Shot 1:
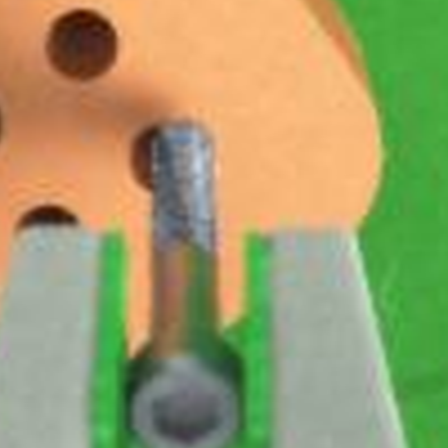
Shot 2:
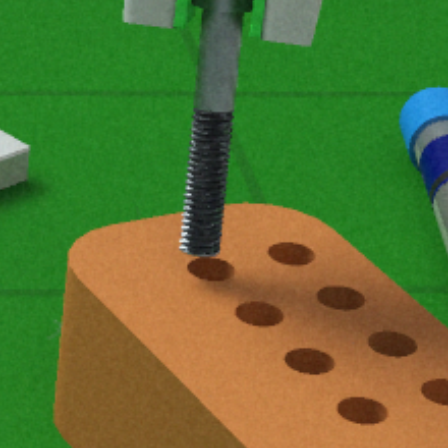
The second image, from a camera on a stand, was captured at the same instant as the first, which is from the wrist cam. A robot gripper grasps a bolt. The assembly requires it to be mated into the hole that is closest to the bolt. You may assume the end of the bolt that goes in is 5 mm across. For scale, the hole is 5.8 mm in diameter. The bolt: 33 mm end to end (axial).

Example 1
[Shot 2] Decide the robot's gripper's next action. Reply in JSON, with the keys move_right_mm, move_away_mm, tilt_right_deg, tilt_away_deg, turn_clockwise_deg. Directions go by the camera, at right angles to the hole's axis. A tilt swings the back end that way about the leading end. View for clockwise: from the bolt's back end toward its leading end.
{"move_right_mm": 1.6, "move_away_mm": 2.1, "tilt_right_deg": 1, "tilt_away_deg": -12, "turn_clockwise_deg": 0}
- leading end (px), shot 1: (183, 145)
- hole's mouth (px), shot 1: (164, 159)
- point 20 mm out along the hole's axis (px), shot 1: (156, 250)
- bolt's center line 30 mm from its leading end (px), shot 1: (185, 382)
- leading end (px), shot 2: (199, 251)
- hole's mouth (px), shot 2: (211, 269)
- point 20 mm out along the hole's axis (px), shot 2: (228, 119)
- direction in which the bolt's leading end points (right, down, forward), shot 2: [-0.08, 0.96, 0.26]
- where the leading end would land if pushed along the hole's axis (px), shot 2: (196, 276)
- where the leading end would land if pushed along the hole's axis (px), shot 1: (184, 132)
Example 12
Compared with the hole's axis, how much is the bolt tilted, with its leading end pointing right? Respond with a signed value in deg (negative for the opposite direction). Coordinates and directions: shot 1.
-2
